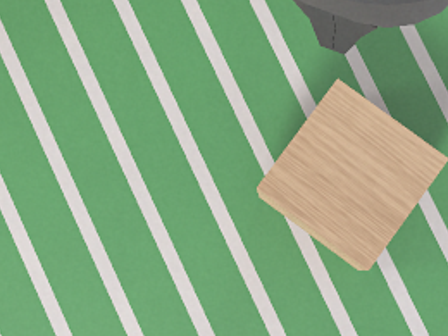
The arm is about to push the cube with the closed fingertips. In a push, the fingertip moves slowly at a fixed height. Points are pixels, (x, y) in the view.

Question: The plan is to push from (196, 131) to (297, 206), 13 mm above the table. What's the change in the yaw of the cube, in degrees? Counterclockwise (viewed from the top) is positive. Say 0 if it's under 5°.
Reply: 24
